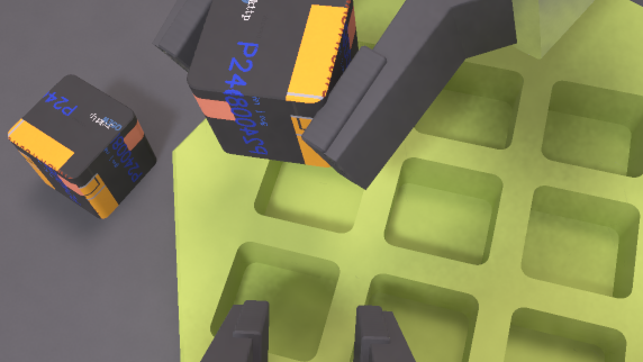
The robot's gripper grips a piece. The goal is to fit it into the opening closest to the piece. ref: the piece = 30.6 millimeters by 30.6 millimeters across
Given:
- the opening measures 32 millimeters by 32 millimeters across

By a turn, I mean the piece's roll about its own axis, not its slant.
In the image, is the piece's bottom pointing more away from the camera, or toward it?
away

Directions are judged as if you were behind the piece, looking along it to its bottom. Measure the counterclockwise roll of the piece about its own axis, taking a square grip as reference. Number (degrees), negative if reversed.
+27.2
